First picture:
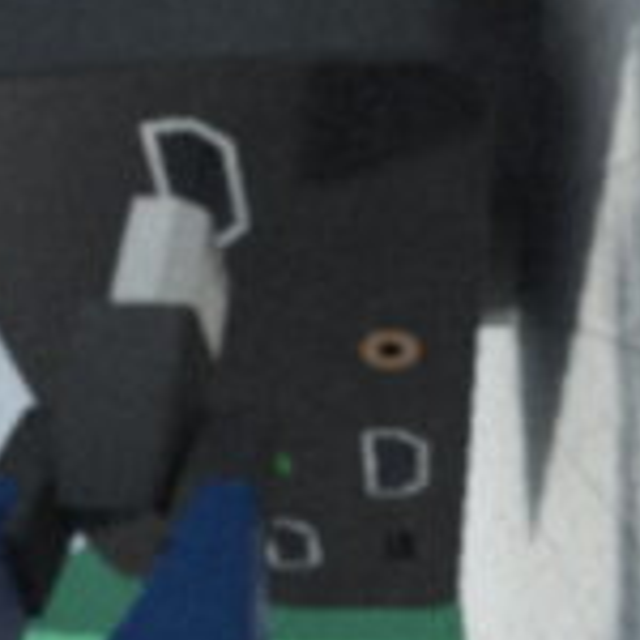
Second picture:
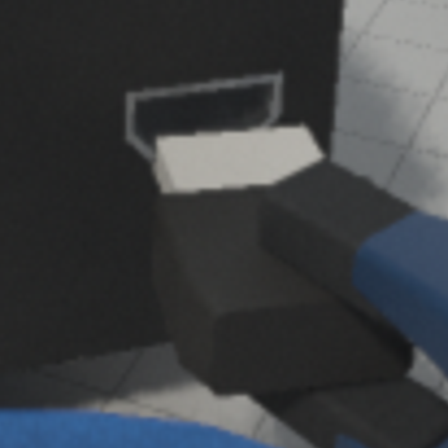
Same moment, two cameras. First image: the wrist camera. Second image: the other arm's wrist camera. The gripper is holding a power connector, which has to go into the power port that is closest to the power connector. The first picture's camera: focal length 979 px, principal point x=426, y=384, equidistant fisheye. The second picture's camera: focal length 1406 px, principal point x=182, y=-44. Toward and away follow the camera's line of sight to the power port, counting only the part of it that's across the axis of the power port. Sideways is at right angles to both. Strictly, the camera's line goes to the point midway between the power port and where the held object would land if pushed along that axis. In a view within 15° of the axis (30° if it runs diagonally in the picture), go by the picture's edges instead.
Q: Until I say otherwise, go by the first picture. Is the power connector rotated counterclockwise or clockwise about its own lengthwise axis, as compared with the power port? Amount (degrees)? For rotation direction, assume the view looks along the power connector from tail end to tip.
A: 0 degrees

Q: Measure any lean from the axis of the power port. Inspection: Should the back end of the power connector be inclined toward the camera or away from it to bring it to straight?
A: The back end should be inclined 6° toward the camera.

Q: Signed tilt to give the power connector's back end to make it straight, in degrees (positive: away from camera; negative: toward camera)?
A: -6°
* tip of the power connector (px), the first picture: x=187, y=247
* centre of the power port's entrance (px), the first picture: x=199, y=187
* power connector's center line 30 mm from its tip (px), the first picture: x=145, y=485
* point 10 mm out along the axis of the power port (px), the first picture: x=186, y=246
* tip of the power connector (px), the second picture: x=229, y=159
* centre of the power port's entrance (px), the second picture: x=203, y=118
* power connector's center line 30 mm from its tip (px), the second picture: x=297, y=304
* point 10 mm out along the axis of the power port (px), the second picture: x=229, y=158
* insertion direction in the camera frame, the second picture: [-0.31, -0.39, 0.87]
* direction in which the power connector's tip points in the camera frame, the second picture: [-0.21, -0.37, 0.90]
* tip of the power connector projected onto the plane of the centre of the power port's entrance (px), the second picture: x=203, y=119
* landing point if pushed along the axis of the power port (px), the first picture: x=200, y=187
